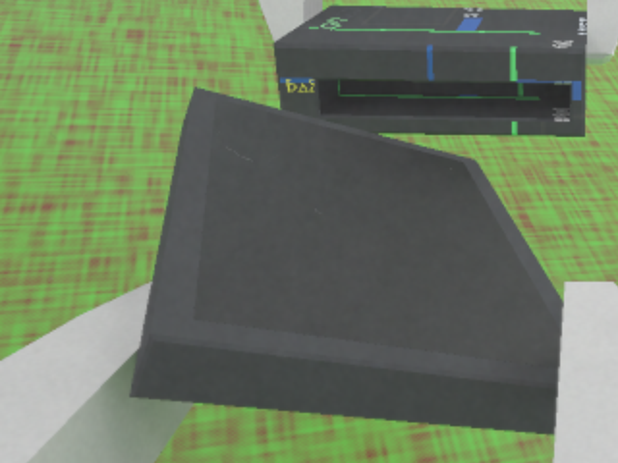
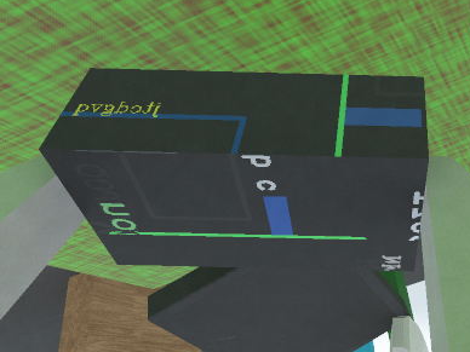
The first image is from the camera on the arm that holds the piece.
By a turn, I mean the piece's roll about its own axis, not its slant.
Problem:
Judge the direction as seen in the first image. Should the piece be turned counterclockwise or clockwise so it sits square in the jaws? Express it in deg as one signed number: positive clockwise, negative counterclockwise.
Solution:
-23
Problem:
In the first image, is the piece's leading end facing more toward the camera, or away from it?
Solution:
Away
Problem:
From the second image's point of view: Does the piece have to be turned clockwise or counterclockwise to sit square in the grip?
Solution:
Clockwise
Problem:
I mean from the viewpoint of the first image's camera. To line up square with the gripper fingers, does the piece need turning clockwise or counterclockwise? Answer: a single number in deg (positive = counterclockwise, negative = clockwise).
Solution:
+23
